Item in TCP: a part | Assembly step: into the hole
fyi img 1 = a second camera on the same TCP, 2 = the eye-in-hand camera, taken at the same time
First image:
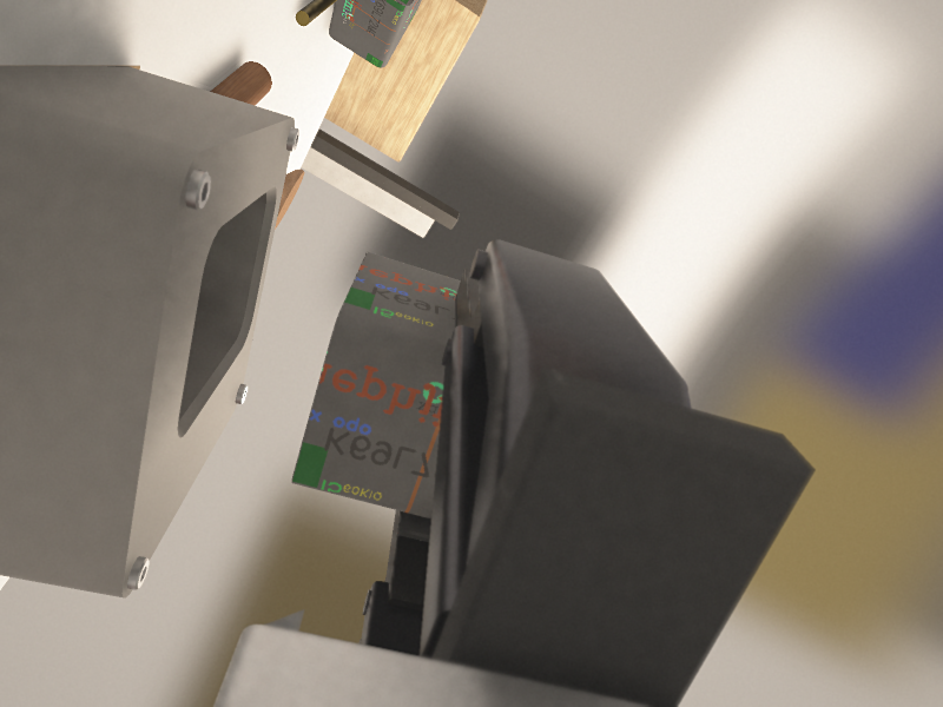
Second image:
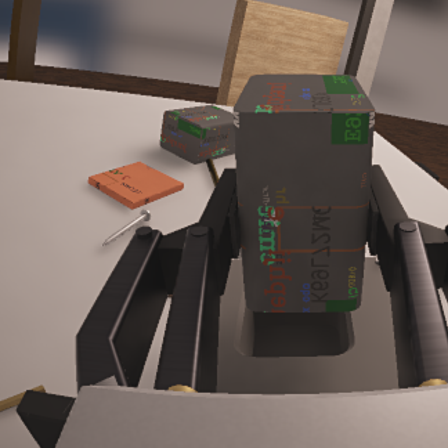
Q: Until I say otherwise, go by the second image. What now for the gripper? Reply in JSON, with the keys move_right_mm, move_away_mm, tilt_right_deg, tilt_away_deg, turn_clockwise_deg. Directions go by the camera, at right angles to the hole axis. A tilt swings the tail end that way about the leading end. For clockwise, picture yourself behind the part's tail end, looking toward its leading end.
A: {"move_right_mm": -3.8, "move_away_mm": 7.8, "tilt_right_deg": -1, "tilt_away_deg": 2, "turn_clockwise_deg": 0}
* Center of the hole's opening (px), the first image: (233, 299)
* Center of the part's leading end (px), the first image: (333, 355)
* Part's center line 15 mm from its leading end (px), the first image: (396, 373)
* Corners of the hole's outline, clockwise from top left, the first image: (210, 243), (277, 190), (248, 335), (177, 439)
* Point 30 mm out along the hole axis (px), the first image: (361, 332)
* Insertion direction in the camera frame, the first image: [-0.95, -0.25, -0.17]
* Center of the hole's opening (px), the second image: (294, 306)
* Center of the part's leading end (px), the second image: (302, 266)
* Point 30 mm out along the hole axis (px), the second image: (292, 245)
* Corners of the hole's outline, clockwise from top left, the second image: (250, 269), (339, 267), (351, 351), (237, 353)
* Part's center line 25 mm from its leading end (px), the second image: (302, 207)
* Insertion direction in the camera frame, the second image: [0.01, 0.94, 0.35]
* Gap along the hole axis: 25.2 mm
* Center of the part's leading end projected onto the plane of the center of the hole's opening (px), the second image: (304, 317)
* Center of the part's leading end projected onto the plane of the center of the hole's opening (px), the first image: (221, 326)

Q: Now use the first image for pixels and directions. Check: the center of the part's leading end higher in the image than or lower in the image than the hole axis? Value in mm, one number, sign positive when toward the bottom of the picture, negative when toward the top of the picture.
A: +6.7

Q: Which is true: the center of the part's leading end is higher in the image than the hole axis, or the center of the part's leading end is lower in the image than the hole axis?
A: Lower
